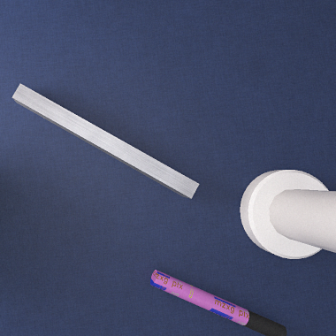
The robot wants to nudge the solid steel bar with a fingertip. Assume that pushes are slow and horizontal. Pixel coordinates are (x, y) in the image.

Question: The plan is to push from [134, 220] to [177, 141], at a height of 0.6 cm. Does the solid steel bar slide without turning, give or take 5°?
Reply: No
